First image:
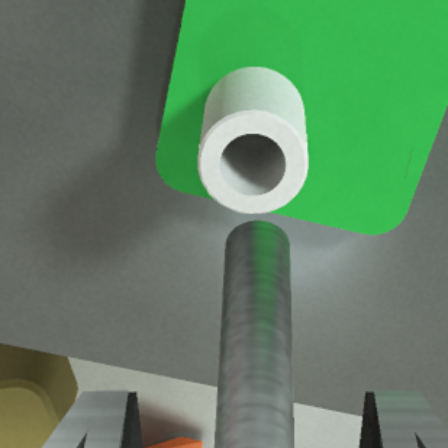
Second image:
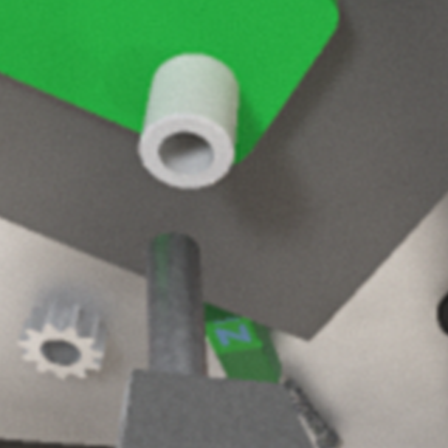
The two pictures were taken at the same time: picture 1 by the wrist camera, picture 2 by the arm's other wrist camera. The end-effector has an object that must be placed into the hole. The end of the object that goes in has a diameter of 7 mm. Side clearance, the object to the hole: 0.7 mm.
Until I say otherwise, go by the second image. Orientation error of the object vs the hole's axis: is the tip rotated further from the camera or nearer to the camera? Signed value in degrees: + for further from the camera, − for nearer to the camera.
-1

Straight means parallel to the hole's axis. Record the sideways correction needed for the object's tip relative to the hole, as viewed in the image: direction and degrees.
Right, 8°

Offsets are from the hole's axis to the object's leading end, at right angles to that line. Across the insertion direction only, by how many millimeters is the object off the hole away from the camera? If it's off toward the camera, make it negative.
-0.8 mm

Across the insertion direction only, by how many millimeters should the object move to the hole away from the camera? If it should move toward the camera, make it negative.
+0.8 mm
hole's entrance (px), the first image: (252, 165)
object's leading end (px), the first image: (257, 247)
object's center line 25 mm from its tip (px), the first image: (254, 416)
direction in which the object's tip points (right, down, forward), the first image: [0.01, -0.71, 0.70]
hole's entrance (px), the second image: (186, 153)
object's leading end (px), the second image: (172, 251)
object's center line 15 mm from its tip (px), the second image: (176, 342)
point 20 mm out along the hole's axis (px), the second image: (172, 249)
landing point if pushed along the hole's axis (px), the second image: (187, 149)
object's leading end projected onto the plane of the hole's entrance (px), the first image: (259, 165)

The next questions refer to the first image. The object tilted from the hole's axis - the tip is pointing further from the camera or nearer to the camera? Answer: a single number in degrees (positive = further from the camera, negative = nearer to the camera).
-8

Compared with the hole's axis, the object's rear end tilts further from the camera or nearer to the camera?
further
